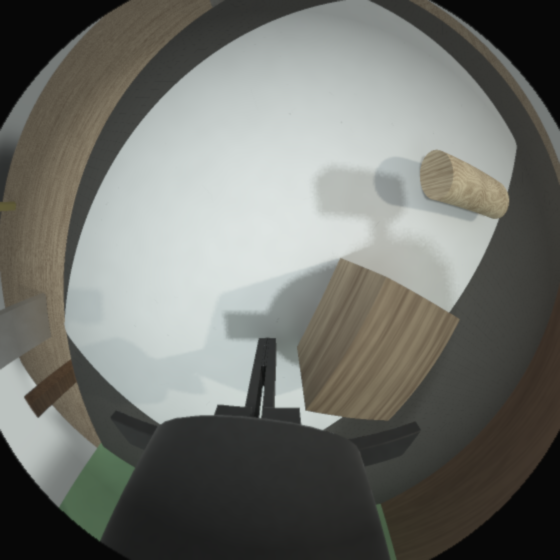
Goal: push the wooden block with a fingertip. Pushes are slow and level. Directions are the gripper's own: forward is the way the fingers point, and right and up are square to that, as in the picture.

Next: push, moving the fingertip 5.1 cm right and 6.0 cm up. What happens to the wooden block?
It slides, and turns clockwise by about 10° (seen from above).
